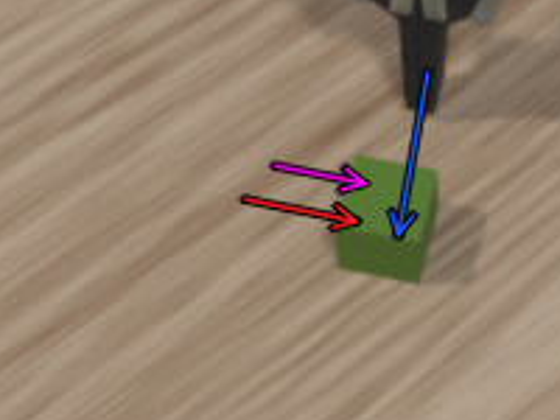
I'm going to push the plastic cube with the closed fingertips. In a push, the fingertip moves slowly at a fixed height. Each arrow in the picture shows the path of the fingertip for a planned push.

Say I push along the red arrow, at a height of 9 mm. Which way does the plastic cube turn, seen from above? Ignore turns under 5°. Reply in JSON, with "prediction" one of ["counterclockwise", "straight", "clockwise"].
{"prediction": "straight"}
